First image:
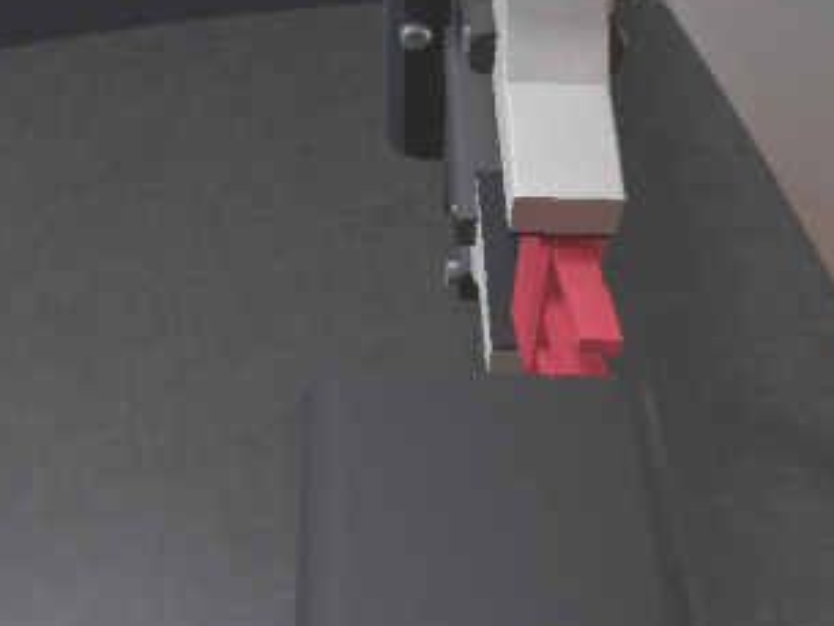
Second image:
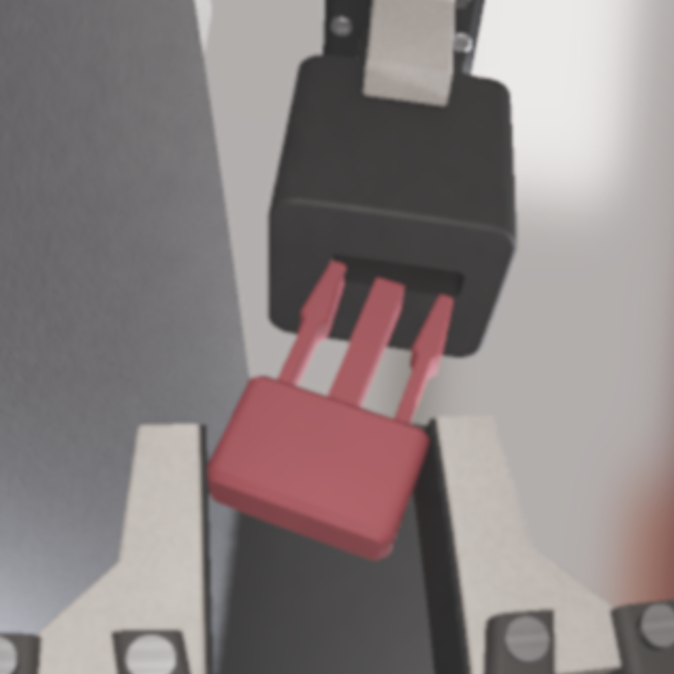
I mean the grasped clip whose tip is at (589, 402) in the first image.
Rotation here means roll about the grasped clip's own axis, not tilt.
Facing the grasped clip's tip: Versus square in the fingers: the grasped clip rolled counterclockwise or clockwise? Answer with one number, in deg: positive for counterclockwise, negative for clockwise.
-4
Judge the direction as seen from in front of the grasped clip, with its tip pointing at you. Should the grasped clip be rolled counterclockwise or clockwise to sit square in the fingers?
Counterclockwise
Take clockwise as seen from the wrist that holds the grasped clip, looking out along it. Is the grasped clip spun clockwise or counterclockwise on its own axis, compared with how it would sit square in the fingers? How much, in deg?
4 degrees counterclockwise
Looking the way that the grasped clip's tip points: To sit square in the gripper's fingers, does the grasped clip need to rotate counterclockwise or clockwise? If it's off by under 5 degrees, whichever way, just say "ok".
ok
